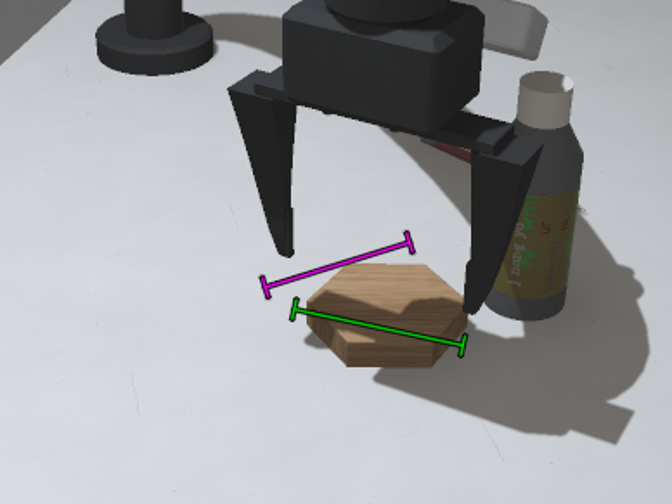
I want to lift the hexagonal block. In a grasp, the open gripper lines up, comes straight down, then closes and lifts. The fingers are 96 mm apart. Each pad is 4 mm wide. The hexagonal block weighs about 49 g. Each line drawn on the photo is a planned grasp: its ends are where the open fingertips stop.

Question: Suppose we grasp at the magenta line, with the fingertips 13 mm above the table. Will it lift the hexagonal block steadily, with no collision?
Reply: No
